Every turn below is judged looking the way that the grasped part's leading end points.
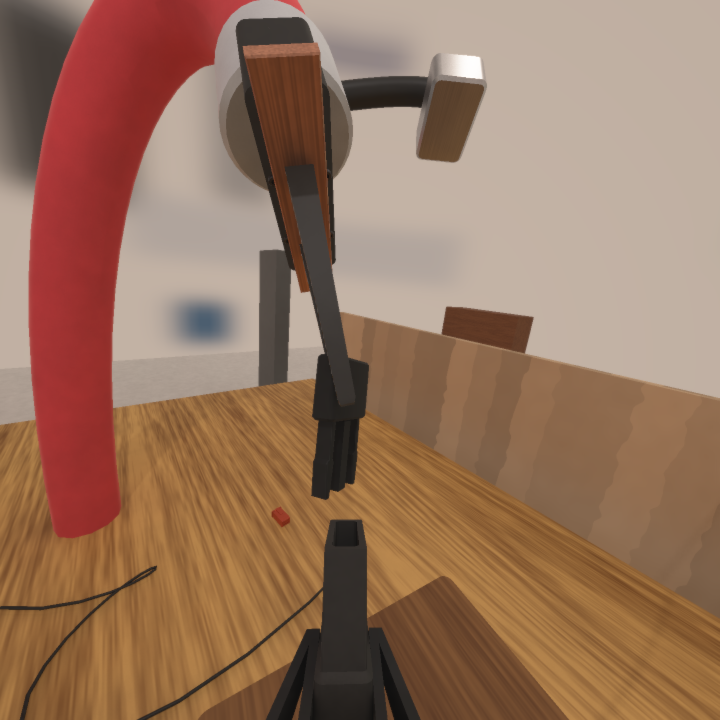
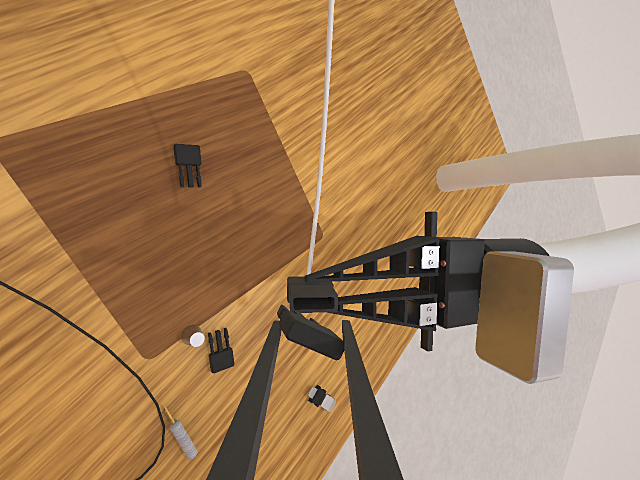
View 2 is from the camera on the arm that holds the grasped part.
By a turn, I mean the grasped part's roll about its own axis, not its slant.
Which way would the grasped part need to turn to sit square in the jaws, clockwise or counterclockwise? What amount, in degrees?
counterclockwise, 27°
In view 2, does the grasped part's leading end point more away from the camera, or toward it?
away
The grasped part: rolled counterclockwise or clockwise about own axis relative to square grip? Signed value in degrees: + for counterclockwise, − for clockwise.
-27
